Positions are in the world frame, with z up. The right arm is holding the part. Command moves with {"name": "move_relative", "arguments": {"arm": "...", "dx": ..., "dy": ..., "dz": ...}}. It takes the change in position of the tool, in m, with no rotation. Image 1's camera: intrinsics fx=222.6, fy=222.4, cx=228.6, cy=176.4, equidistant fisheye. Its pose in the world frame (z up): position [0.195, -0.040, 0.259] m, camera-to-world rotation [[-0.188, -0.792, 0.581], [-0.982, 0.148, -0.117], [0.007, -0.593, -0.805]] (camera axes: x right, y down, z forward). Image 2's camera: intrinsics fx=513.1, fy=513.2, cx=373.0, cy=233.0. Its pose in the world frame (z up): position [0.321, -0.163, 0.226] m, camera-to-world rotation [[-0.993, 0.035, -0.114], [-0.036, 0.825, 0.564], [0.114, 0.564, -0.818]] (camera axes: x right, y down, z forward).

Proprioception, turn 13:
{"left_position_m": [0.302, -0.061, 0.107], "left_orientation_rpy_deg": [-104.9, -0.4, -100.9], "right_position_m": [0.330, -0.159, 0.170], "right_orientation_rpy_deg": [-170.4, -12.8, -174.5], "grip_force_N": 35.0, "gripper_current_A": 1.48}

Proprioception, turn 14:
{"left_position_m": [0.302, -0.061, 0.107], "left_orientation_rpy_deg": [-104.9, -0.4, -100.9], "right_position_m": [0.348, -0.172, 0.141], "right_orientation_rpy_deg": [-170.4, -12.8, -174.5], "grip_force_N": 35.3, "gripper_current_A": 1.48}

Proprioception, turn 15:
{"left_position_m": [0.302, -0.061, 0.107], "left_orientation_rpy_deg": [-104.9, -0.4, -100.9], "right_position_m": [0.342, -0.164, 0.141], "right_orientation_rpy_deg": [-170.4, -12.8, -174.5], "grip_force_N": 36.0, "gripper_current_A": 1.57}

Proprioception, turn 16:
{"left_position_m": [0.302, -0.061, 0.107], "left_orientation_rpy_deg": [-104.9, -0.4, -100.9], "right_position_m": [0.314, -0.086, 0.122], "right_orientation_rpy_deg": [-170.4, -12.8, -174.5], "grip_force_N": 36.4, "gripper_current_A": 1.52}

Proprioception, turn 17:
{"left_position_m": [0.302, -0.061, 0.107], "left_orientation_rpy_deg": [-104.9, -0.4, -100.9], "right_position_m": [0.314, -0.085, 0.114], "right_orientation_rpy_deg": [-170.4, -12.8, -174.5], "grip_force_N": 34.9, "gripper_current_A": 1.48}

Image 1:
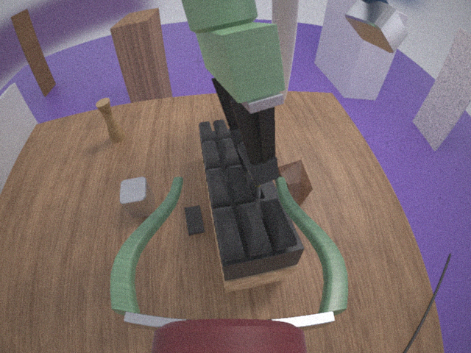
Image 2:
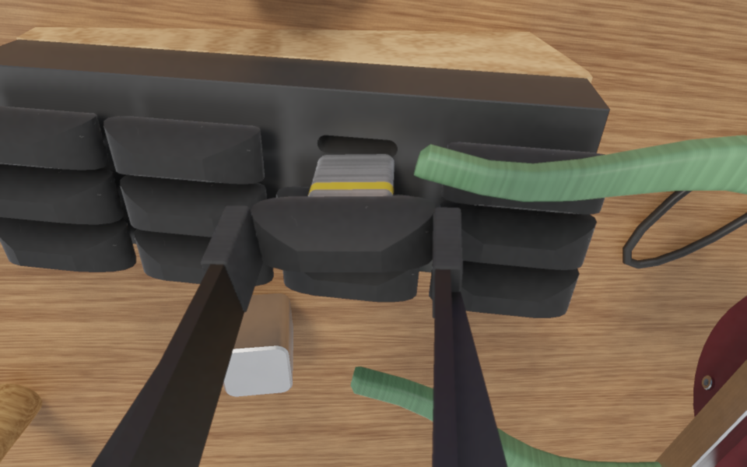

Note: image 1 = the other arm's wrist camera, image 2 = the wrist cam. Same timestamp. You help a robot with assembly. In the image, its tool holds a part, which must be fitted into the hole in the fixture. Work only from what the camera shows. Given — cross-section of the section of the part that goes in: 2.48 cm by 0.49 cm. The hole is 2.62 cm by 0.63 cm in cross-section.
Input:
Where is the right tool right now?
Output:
[0.314, -0.085, 0.114]
